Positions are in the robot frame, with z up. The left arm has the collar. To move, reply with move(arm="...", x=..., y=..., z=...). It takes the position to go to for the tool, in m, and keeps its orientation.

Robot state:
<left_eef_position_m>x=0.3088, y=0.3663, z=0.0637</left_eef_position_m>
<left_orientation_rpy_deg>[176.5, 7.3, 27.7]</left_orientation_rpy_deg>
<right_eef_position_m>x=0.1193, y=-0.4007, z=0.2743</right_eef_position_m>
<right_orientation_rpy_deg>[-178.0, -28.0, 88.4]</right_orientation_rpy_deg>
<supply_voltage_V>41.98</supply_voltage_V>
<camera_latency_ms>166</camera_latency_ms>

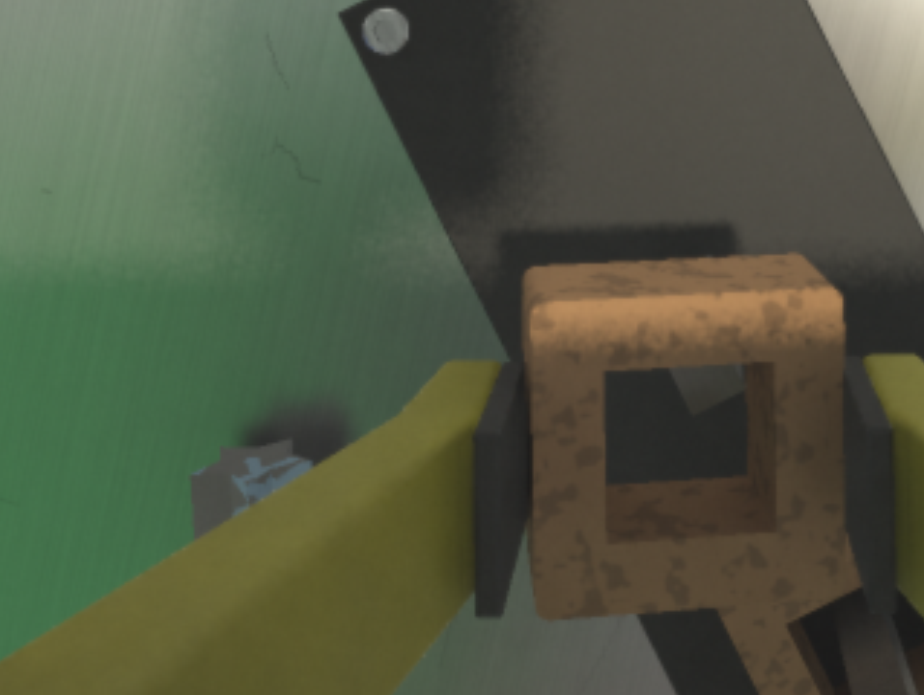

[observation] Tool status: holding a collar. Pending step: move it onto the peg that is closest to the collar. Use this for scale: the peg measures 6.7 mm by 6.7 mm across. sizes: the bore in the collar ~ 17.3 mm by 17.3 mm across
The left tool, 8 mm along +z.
move(arm="left", x=0.3088, y=0.3663, z=0.0717)
